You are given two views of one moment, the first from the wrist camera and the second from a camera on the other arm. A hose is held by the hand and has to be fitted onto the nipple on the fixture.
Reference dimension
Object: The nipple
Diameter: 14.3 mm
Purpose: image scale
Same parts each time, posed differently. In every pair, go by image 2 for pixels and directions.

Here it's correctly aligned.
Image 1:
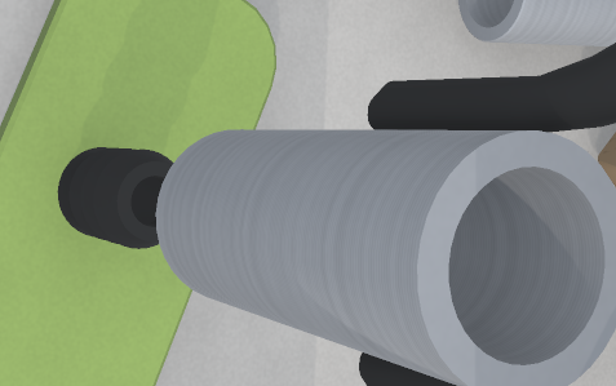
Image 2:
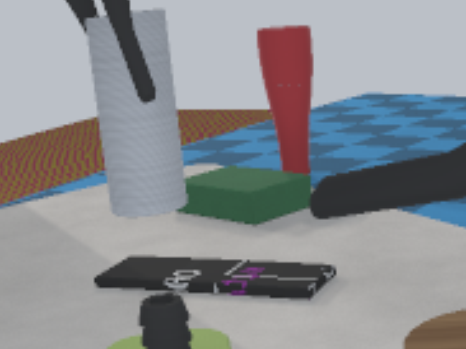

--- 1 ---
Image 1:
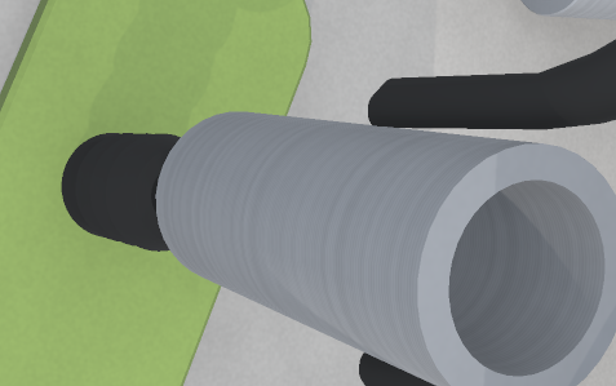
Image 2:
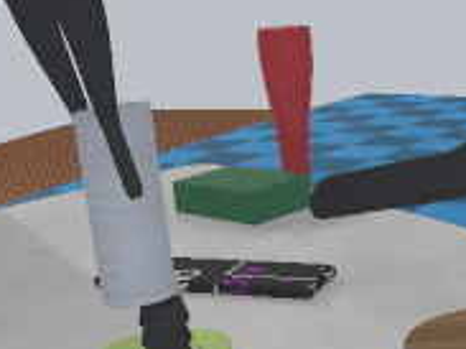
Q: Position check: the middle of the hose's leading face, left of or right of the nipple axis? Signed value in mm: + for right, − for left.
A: -5.7
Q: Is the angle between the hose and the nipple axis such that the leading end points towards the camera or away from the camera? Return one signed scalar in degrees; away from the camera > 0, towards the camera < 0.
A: -3.4
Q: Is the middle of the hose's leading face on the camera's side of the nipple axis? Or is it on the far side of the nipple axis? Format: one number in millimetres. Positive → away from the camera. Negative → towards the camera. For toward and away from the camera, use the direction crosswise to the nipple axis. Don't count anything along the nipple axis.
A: -1.8
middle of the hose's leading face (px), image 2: (139, 296)
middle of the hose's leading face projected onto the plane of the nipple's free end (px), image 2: (140, 305)

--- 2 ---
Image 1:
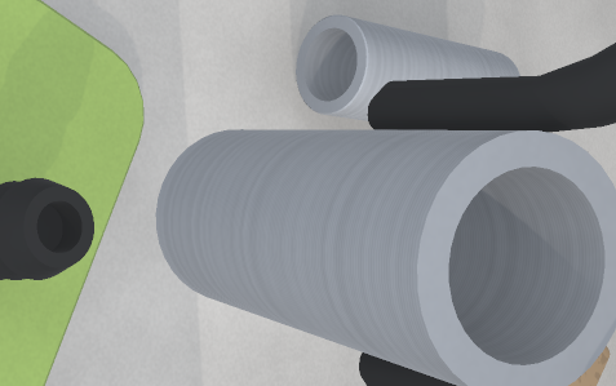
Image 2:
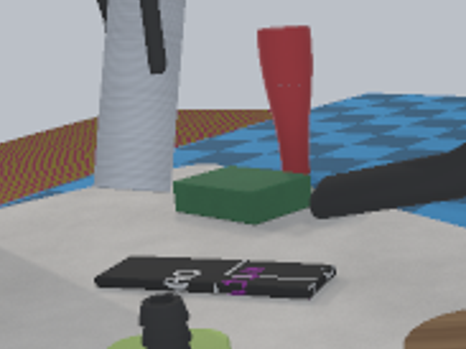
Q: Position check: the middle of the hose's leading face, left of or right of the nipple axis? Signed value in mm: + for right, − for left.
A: -3.9
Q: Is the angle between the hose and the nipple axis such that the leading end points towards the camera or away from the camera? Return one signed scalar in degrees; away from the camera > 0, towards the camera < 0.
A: -12.8
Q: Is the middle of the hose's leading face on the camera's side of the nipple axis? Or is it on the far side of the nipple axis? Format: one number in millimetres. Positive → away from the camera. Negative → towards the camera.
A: -1.6
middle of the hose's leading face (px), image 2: (132, 189)
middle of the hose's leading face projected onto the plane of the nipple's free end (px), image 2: (147, 304)
